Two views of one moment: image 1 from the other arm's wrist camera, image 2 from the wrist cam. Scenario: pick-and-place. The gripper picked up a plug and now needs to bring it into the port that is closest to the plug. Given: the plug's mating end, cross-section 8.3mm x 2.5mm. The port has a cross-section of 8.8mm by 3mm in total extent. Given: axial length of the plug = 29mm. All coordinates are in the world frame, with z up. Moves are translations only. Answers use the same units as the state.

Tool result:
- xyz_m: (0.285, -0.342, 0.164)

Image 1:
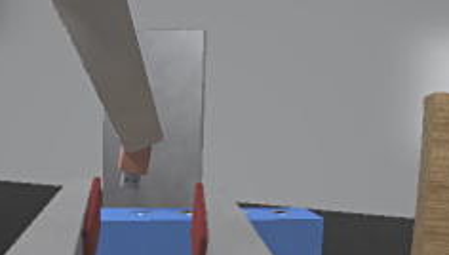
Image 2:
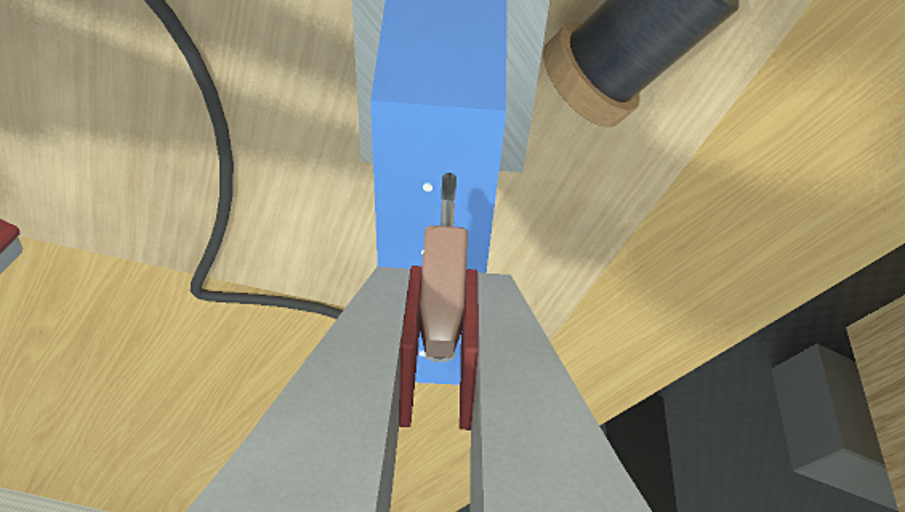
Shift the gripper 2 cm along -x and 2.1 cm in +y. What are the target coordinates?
(0.265, -0.321, 0.164)
